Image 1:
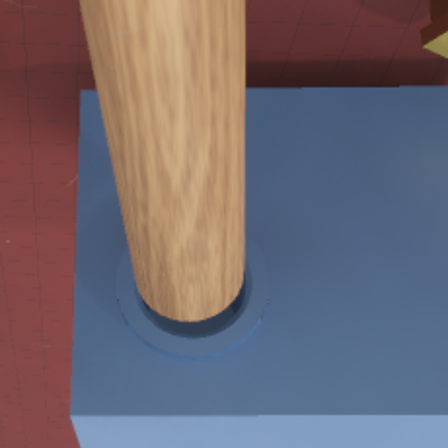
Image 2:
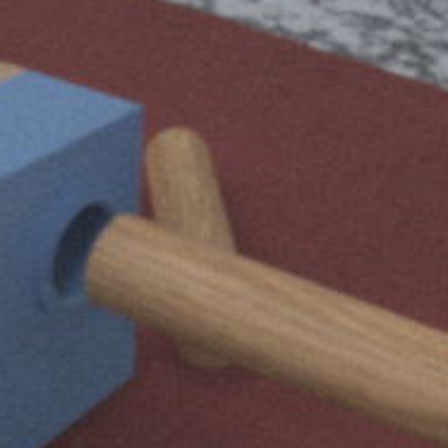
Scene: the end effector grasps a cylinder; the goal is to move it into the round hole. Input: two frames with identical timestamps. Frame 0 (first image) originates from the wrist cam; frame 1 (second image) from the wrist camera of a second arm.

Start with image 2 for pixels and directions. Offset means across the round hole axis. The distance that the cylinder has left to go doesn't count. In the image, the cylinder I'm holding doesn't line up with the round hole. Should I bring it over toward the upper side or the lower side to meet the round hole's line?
lower
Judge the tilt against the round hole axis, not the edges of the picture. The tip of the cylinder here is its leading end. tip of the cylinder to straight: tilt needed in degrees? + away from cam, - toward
+4°
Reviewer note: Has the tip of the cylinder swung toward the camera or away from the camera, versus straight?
The tip has swung 4° toward the camera.
